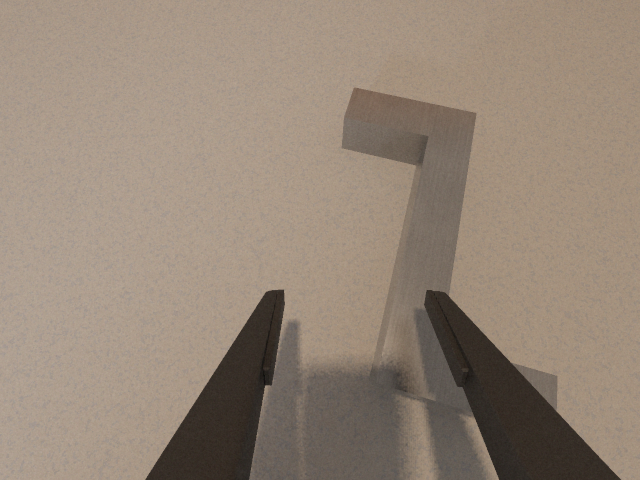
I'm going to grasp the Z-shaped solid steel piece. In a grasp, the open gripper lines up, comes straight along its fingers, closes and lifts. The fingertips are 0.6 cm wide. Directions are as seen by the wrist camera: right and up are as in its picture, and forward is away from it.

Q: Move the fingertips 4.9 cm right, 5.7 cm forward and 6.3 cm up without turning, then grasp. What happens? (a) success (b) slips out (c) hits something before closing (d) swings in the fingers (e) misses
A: d

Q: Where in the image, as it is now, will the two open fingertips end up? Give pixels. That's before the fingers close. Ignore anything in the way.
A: [397, 147] and [490, 147]

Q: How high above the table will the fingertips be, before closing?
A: 1.8 cm
